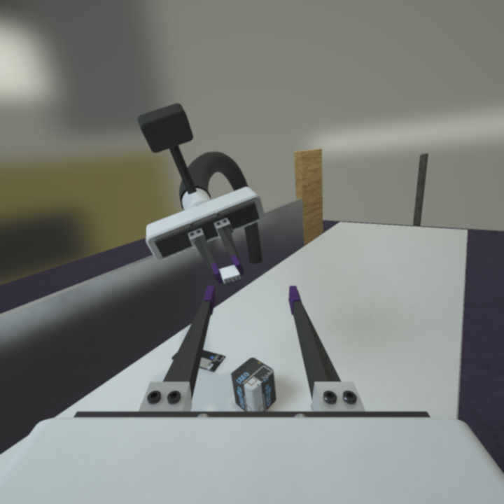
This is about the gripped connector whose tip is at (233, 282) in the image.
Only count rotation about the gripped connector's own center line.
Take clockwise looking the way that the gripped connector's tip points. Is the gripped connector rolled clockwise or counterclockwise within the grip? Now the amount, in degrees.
Counterclockwise, 8°
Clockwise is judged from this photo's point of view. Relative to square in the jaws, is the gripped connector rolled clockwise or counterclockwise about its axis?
Clockwise
